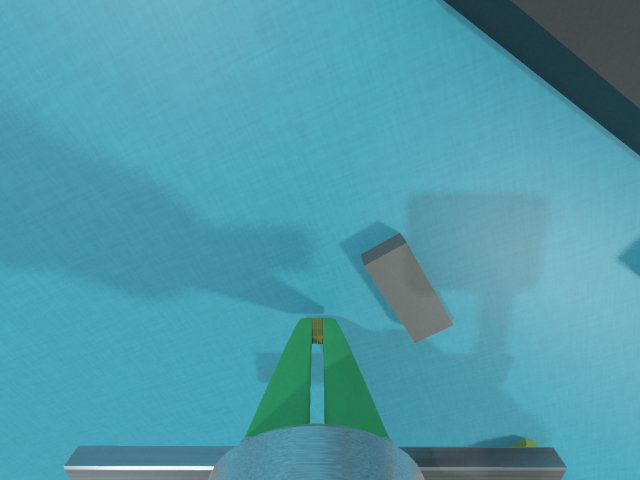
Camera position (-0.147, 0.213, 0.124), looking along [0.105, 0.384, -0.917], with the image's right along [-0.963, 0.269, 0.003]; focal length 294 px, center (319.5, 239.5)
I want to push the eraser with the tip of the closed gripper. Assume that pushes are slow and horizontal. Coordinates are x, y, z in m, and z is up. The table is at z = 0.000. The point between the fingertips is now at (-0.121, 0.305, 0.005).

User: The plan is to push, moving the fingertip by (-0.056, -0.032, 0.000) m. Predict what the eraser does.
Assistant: It slides, and turns clockwise by about 55° (seen from above).
